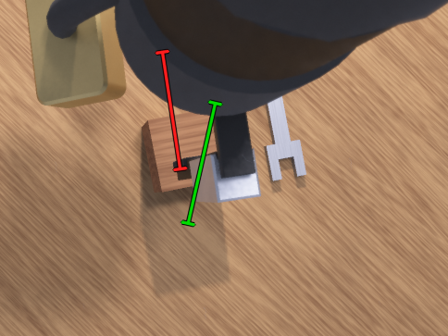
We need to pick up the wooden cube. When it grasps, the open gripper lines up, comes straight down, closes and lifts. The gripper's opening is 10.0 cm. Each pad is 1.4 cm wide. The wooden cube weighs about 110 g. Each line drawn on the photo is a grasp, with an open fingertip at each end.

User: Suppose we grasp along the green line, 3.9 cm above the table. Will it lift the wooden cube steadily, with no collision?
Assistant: Yes
